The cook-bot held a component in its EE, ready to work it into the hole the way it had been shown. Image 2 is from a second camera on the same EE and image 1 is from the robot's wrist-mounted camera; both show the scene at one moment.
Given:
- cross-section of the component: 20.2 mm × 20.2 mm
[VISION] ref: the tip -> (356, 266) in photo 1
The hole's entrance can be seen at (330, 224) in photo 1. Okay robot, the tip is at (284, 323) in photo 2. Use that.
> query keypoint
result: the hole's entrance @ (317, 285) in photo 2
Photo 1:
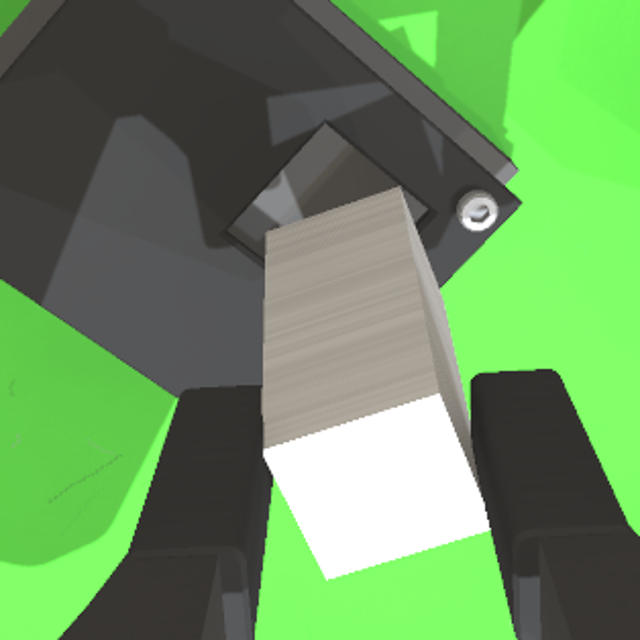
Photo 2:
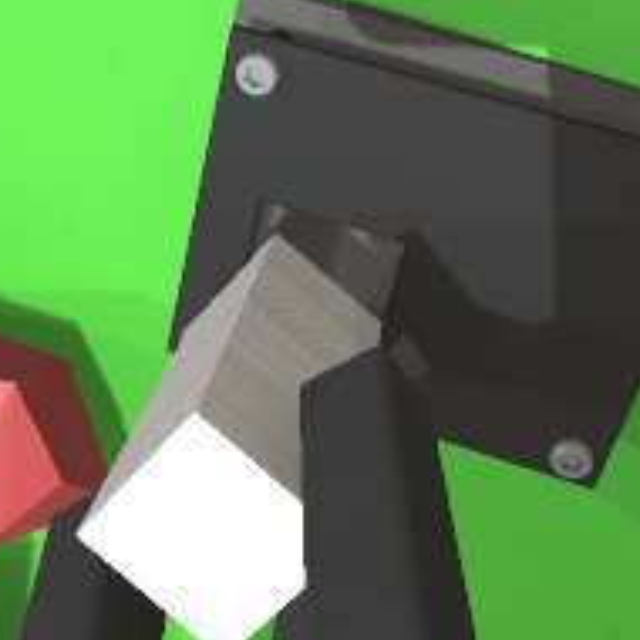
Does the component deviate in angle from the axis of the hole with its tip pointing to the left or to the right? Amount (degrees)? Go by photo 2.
1° left
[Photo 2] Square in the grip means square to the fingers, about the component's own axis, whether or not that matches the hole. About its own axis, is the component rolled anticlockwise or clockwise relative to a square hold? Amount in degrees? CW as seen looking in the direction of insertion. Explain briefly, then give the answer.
Across its tip, its midline runs from (232, 279) to (336, 368)
Square in the fingers, that would run from (247, 267) to (321, 379)
So it's rolled about 17° anticlockwise
So: 17° anticlockwise
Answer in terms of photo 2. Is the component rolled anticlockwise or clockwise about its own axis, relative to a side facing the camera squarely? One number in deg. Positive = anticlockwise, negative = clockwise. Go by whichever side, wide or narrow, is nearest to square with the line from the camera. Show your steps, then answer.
Across its tip, its midline runs from (232, 279) to (336, 368)
Square to the camera, that would run from (220, 300) to (349, 347)
So it's rolled about 23° clockwise
So: -23
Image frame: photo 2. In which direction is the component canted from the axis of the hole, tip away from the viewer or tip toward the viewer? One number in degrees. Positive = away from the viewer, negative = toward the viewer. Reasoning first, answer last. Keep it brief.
If it were straight, the component would be seen about 36° from end-on
It's seen about 28° from end-on
Its tail end leans 36 - 28 = 8° toward the viewer, so its tip points away from the viewer
So: 8
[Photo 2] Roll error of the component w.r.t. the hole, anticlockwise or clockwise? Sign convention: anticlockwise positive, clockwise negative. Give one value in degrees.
-26
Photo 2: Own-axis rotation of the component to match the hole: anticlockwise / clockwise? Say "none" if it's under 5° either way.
Anticlockwise
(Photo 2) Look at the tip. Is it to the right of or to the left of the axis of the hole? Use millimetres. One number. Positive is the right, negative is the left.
-2.6
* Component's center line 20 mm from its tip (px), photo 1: (364, 344)
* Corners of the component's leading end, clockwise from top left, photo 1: (265, 232), (399, 186), (443, 299), (315, 341)
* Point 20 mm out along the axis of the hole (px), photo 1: (352, 280)
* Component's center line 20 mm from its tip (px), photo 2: (260, 393)
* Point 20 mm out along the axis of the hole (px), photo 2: (290, 361)
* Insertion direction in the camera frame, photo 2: [0.23, -0.36, 0.90]
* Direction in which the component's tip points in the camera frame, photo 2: [0.17, -0.23, 0.96]
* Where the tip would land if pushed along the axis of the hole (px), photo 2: (300, 281)
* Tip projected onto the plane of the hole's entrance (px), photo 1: (342, 233)
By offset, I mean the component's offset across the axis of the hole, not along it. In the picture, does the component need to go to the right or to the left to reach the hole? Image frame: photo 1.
It needs to go to the left.
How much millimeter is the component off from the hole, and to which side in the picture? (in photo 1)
1.3 mm to the right
